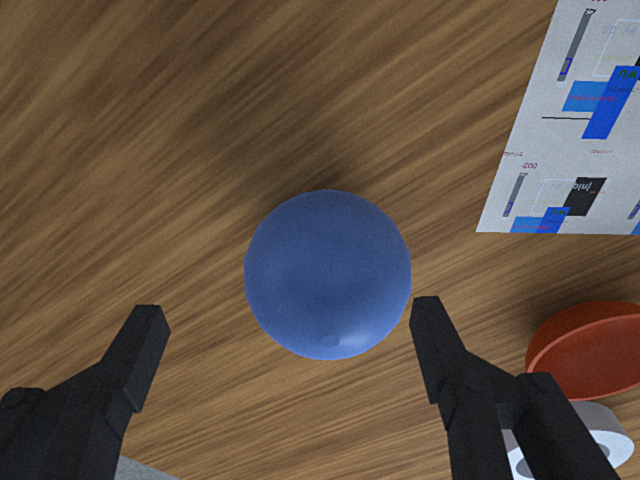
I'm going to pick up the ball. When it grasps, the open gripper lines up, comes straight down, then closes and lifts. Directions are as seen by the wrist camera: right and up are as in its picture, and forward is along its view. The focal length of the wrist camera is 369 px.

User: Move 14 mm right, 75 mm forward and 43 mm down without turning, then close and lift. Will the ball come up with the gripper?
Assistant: No

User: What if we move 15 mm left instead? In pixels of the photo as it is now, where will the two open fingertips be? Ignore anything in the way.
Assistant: (117, 317) and (361, 310)

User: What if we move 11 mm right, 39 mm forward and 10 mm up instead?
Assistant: (233, 273) and (414, 268)
